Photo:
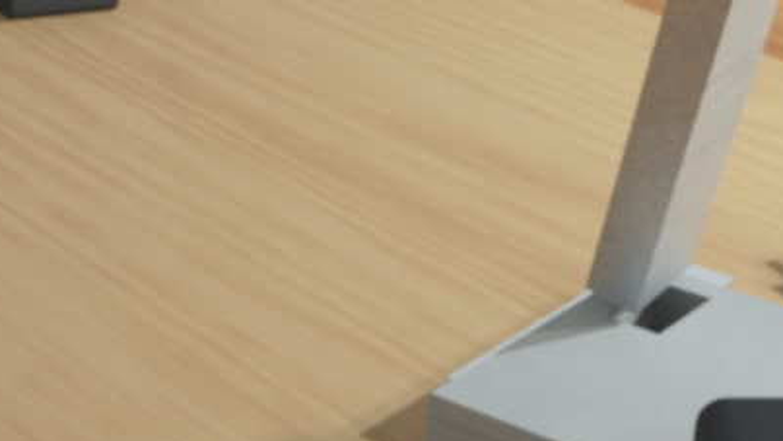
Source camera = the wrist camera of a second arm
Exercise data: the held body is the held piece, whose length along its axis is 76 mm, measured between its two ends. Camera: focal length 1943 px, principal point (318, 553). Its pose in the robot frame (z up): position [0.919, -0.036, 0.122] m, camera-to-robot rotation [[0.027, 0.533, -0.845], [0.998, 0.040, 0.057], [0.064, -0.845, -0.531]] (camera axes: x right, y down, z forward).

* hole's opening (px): (659, 307)
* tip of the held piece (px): (638, 276)
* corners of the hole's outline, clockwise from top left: (604, 315), (658, 281), (712, 298), (659, 334)
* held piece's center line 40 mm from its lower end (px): (704, 62)
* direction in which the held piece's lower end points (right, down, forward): [-0.12, 0.69, 0.72]
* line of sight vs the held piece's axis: 54°
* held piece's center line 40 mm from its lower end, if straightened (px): (679, 32)
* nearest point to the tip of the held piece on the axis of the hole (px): (662, 284)
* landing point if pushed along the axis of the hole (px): (635, 298)
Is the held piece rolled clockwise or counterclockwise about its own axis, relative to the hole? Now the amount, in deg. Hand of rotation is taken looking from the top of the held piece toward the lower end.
0°
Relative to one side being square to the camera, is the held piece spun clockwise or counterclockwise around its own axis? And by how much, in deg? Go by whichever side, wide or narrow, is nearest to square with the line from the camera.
clockwise, 21°
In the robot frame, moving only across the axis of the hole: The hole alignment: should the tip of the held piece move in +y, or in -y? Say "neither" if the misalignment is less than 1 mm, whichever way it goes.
+y
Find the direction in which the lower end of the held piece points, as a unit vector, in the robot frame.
[-0.24, -0.06, -0.97]
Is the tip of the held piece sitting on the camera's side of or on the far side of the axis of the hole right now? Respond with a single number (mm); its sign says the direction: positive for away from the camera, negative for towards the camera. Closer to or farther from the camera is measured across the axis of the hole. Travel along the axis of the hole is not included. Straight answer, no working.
1.9
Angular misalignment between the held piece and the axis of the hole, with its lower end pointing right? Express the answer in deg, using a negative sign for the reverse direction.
-6
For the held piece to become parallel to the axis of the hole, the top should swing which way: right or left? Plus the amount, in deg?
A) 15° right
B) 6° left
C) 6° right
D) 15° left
B
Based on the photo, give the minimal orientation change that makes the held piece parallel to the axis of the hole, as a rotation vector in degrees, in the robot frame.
[3, -14, 0]
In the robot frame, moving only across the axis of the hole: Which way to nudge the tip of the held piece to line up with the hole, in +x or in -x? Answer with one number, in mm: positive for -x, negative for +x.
-2.8
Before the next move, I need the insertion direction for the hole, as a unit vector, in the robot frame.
[0.00, 0.00, -1.00]
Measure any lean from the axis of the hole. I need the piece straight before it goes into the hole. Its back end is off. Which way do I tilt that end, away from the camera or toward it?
Away from the camera.
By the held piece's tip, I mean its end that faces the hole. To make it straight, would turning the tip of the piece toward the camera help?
Yes
